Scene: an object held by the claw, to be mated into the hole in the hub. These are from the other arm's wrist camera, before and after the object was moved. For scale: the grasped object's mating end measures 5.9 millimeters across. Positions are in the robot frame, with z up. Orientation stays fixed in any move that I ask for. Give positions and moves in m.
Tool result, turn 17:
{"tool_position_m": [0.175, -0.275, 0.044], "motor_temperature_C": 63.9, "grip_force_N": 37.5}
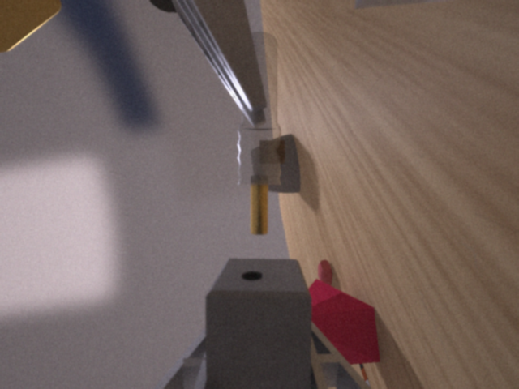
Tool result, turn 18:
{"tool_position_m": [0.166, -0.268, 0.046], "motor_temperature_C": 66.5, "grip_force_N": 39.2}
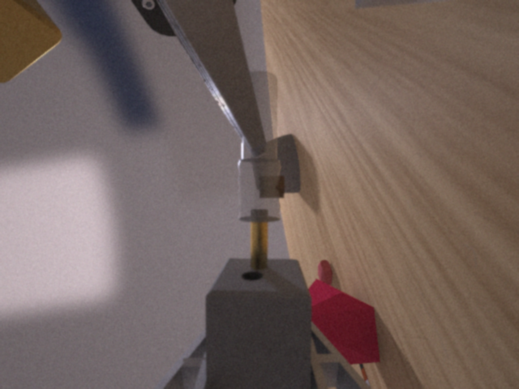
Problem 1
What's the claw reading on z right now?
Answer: 0.046
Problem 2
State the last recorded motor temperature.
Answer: 66.5 C
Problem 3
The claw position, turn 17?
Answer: [0.175, -0.275, 0.044]
